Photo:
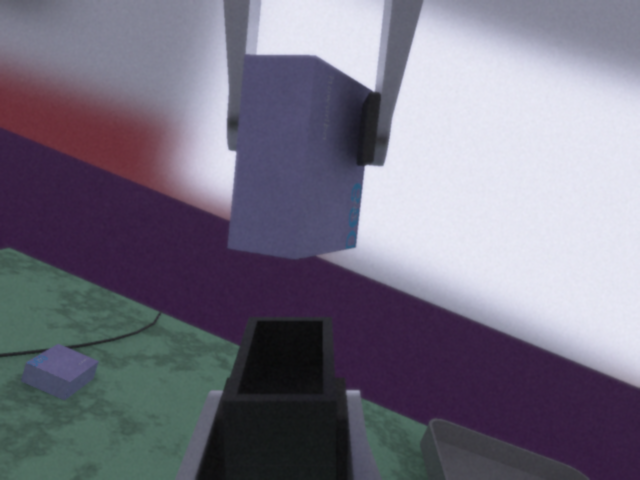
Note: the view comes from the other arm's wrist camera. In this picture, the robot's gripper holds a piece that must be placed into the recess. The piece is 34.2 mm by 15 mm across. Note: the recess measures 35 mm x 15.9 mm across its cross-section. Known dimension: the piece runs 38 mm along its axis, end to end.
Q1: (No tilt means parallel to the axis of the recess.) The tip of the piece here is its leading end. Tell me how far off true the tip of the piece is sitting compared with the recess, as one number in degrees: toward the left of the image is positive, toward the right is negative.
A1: 6°

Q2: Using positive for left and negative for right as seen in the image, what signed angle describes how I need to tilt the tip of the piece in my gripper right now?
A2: -6°

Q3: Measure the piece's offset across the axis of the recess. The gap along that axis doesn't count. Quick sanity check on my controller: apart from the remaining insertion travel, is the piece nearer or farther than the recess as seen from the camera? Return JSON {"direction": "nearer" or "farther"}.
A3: {"direction": "farther"}

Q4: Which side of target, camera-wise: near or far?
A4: Far.

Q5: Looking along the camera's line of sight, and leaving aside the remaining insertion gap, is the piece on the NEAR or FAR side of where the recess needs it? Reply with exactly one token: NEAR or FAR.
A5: FAR

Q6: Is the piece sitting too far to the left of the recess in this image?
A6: No

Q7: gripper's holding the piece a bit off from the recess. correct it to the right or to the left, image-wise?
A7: to the left

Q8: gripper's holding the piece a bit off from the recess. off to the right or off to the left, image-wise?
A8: to the right

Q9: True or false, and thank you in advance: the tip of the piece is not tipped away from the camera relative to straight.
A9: True
